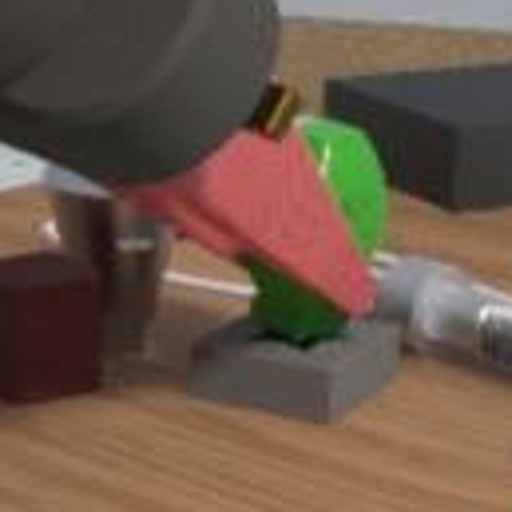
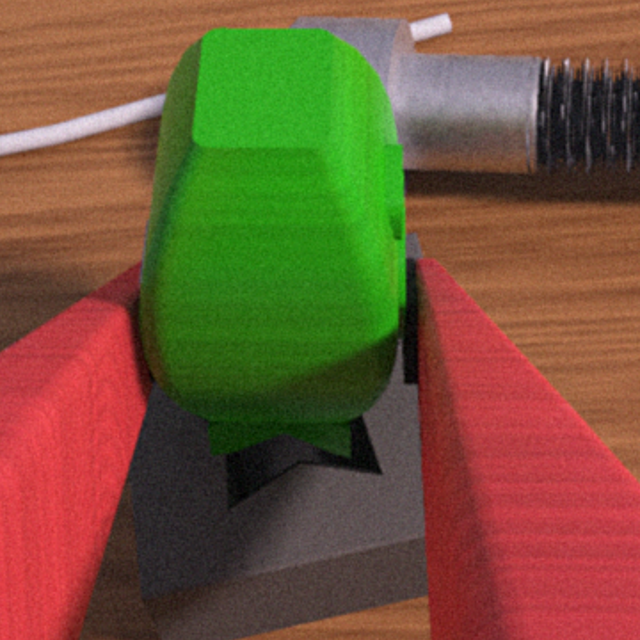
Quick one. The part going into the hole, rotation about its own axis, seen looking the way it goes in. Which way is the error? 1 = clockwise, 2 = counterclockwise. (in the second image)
1
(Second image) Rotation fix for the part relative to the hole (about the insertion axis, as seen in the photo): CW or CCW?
CCW
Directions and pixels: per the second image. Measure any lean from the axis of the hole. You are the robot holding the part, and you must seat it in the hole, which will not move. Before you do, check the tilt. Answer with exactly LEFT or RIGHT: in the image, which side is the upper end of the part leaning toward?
RIGHT
